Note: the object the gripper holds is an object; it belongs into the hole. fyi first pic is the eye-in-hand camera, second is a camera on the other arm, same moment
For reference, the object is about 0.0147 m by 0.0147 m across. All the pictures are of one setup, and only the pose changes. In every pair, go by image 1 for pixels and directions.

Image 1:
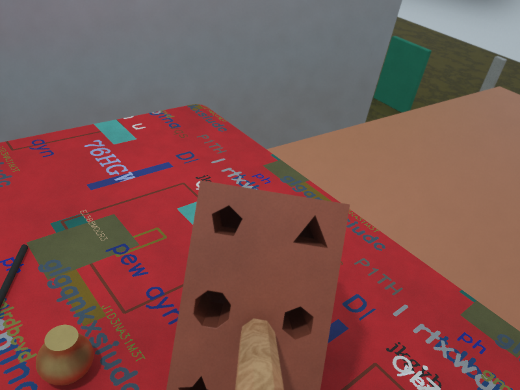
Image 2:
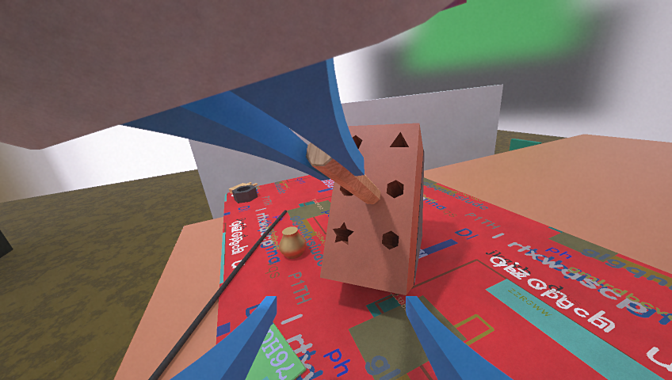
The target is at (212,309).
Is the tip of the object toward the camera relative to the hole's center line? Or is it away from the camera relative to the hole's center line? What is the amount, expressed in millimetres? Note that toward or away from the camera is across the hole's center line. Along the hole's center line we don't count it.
Away, 7 mm
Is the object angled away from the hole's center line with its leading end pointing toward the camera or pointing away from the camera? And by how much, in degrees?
0°
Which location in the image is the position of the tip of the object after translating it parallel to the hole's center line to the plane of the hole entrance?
(257,332)
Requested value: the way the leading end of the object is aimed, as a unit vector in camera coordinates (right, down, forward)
[-0.01, 0.00, 1.00]

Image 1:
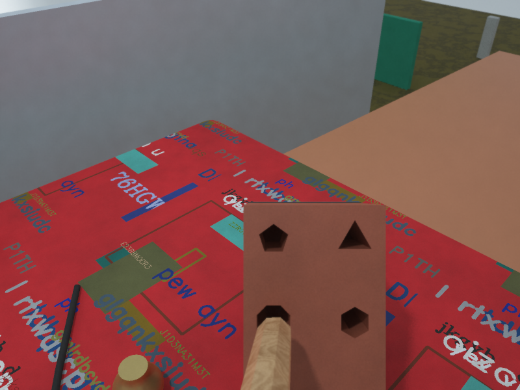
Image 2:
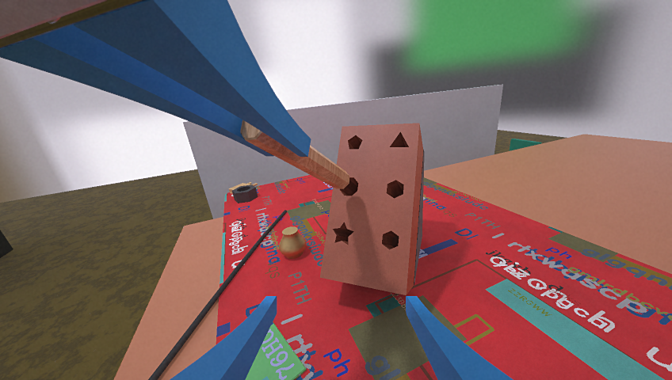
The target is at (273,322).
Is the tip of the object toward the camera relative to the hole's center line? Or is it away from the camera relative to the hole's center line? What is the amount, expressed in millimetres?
0 mm
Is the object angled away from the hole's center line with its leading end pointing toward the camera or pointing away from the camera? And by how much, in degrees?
0°
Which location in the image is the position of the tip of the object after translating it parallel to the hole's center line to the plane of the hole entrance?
(273,321)
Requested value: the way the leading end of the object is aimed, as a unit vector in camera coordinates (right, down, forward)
[0.08, -0.01, 1.00]

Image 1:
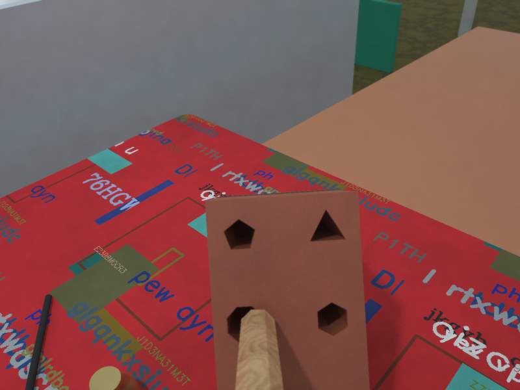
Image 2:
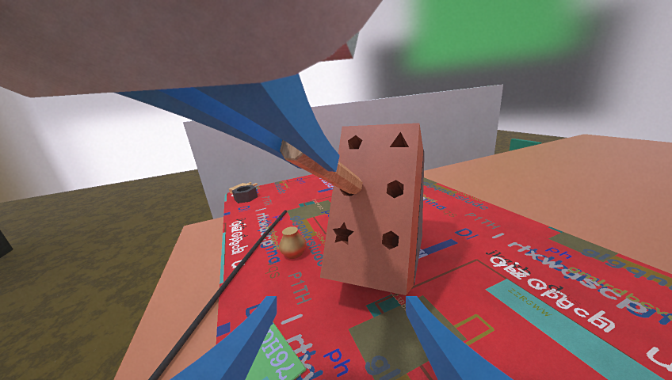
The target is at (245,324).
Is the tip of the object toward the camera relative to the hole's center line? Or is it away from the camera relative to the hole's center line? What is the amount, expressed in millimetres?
Toward, 1 mm
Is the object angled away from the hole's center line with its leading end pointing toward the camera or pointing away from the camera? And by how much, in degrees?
Toward, 3°
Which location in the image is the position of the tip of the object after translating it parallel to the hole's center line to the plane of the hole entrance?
(257,323)
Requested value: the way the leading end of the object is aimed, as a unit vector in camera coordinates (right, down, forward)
[-0.01, -0.06, 1.00]
